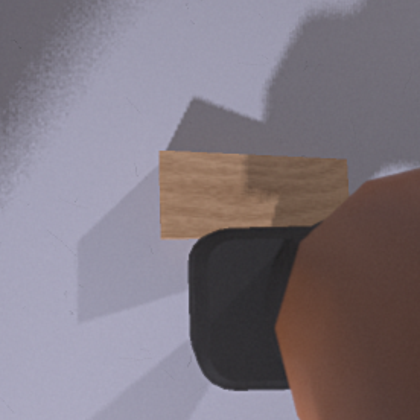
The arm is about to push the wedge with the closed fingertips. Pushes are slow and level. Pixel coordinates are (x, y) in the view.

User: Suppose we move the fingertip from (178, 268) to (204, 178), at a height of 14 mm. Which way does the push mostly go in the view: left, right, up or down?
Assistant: up

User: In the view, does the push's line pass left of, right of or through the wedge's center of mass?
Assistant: Left of it

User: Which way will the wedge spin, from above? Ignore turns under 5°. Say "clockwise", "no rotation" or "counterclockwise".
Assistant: clockwise
